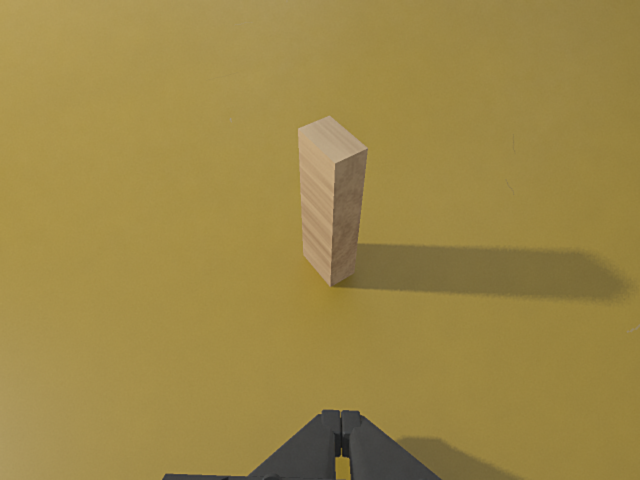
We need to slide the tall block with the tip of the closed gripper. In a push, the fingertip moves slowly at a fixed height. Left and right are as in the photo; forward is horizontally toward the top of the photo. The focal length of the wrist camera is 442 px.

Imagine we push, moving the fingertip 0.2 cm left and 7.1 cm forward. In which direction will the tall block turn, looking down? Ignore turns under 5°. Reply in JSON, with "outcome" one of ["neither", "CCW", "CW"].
{"outcome": "neither"}

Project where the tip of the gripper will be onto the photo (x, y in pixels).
(330, 254)

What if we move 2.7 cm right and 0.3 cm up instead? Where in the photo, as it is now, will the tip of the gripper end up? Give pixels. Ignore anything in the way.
(422, 418)

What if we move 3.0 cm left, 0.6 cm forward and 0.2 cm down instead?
(253, 404)
